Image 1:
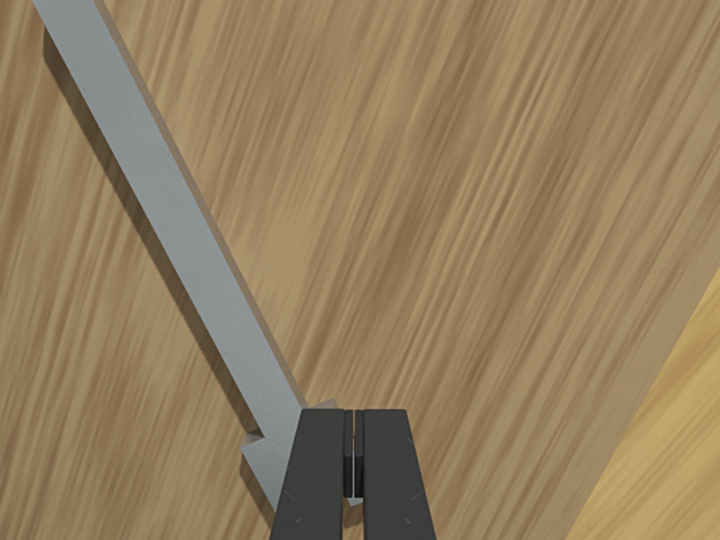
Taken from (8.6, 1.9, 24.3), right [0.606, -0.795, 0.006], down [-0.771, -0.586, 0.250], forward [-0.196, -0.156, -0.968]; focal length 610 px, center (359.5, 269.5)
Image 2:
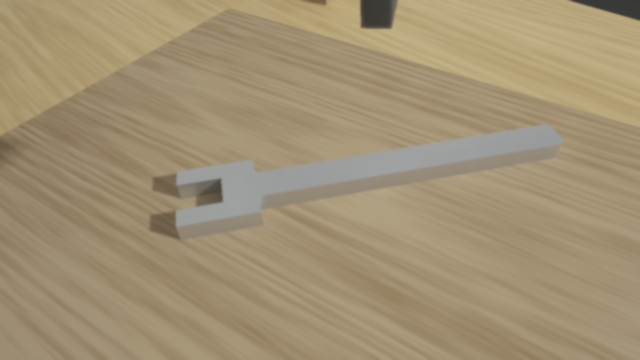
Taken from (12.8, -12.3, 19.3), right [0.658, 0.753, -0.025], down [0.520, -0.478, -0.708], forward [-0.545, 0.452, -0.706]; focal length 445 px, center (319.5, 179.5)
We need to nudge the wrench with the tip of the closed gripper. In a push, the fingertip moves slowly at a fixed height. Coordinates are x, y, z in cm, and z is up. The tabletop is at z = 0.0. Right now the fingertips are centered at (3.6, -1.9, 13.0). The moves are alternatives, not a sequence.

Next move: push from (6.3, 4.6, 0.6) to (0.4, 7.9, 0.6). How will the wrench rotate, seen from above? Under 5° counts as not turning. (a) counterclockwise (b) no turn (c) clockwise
a

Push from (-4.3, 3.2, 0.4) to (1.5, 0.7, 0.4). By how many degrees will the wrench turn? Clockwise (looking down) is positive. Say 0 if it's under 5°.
-19

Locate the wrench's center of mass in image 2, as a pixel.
(360, 173)
